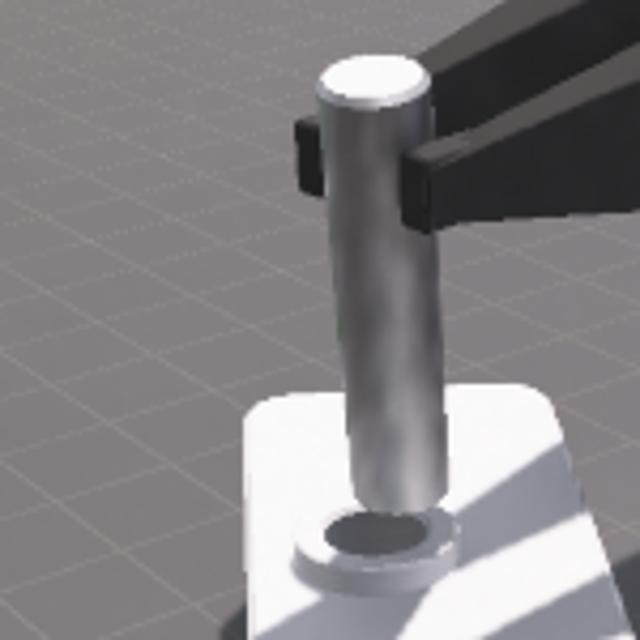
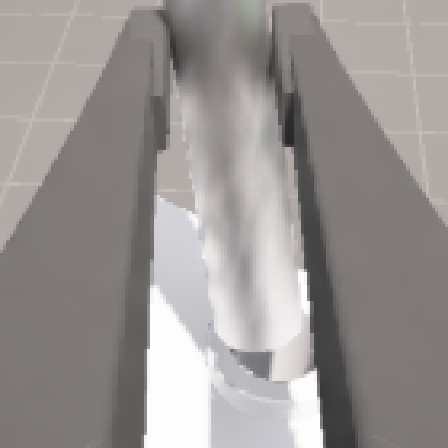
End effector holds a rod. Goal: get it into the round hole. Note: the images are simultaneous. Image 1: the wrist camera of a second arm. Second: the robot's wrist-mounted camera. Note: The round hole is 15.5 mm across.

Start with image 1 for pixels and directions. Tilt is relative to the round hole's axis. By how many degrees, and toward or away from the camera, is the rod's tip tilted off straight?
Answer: 9 degrees, away from the camera.
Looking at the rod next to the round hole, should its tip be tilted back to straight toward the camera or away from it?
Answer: Its tip should be tilted back toward the camera.
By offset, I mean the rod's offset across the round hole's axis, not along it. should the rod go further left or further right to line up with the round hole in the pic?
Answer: further left
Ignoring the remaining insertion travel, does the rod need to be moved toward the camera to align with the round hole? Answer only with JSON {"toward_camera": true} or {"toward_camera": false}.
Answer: {"toward_camera": false}
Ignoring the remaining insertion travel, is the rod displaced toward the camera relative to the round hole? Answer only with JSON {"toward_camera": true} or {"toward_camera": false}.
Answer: {"toward_camera": true}
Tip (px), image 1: (401, 491)
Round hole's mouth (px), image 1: (375, 528)
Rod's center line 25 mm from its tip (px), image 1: (391, 343)
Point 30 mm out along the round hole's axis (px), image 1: (367, 339)
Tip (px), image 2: (259, 323)
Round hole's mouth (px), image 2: (280, 338)
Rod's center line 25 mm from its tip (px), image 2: (242, 196)
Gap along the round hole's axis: 6 mm
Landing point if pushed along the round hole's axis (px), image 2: (260, 350)
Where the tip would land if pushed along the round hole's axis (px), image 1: (402, 530)
